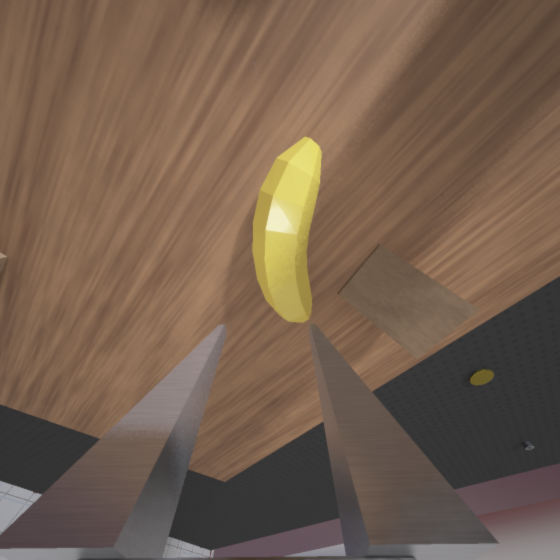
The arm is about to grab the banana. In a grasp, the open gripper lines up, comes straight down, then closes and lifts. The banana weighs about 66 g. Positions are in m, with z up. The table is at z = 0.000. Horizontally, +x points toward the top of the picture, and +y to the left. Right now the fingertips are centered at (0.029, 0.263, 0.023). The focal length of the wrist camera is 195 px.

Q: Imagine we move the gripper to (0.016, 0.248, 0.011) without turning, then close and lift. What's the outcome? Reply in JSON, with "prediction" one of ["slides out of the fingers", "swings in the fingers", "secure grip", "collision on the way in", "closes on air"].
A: {"prediction": "closes on air"}
